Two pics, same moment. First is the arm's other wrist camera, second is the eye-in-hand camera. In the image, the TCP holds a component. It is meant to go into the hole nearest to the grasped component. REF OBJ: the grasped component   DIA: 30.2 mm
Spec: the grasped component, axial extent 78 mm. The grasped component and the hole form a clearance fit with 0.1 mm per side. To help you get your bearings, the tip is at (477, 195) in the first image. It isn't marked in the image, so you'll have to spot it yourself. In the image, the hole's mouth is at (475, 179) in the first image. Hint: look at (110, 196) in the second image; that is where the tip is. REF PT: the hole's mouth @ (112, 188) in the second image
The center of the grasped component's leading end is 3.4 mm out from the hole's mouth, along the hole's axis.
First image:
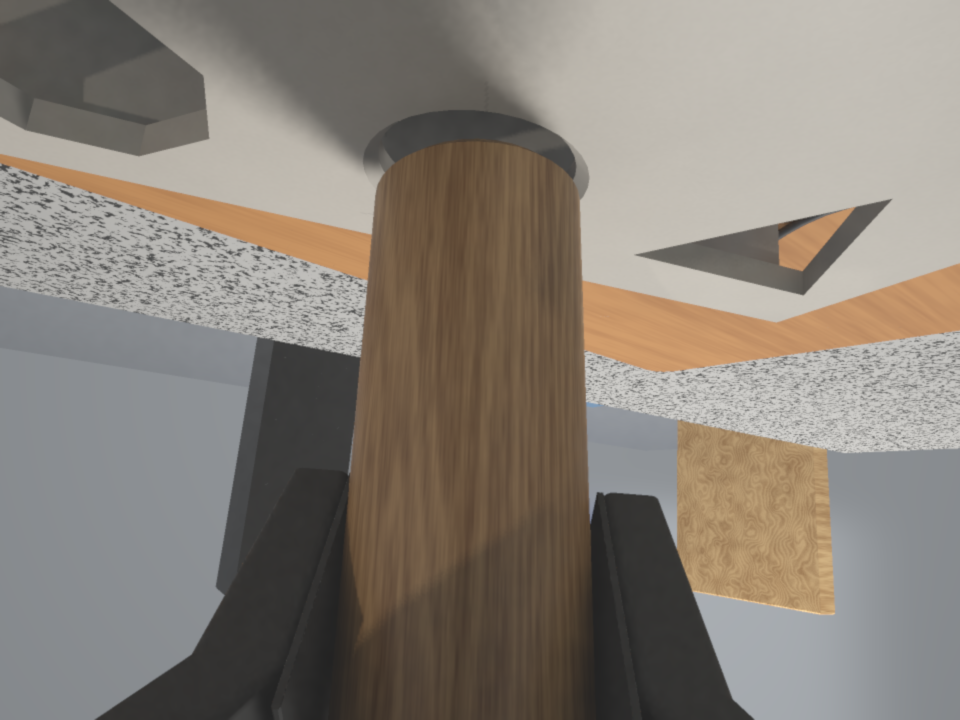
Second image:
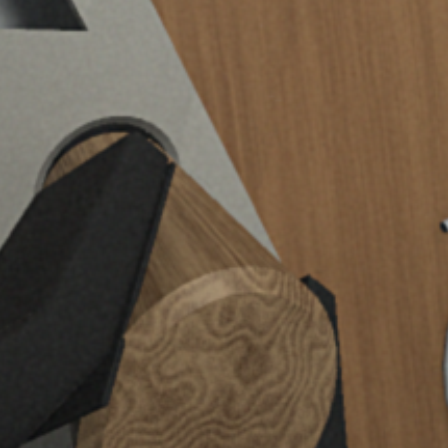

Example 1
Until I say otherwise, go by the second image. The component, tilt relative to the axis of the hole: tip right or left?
Right

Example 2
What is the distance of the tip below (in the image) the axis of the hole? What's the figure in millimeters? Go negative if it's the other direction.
0.6

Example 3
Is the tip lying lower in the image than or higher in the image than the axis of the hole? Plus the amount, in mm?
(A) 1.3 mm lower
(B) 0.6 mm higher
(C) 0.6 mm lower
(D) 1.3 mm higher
C

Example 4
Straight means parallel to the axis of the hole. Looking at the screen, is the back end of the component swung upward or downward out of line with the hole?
downward

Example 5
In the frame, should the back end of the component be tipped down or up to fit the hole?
up
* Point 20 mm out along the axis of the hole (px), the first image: (465, 302)
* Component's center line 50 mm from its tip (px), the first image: (467, 540)
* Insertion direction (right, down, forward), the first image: [0.08, -0.97, 0.24]
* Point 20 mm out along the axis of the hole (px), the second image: (138, 212)
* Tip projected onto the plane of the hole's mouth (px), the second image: (106, 192)
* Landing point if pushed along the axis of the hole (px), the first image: (479, 175)
